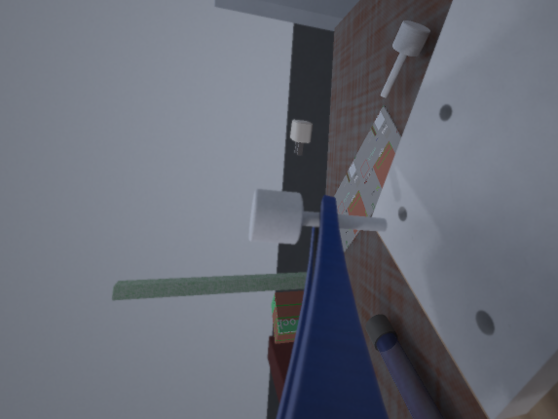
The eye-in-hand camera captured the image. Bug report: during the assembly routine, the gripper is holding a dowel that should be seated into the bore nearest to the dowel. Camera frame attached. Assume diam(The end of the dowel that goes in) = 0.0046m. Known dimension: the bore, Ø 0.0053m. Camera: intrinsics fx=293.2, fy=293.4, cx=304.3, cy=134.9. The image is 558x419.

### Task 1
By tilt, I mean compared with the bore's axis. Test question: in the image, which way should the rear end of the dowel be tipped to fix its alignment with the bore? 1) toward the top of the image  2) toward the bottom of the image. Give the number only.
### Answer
2
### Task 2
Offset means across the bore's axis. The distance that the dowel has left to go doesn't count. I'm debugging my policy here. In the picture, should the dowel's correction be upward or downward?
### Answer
Upward
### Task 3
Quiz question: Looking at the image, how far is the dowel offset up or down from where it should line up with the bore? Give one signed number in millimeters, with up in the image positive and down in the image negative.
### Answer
-4 mm
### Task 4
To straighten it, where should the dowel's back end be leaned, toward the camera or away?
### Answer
It should be leaned toward the camera.
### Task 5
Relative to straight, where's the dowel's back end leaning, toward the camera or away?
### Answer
It's leaning away from the camera.
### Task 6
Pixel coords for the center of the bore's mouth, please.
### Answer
(402, 213)
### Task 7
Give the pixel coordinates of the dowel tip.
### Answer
(383, 224)
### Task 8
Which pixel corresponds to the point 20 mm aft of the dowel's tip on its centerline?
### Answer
(329, 220)
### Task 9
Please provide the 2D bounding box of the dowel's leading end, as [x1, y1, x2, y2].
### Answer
[380, 218, 387, 231]
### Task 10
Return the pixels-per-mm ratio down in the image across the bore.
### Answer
2.9
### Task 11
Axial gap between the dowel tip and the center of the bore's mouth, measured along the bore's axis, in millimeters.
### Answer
8 mm
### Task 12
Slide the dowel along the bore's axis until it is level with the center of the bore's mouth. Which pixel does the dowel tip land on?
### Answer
(403, 225)
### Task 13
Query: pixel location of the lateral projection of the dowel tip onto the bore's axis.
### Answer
(383, 213)
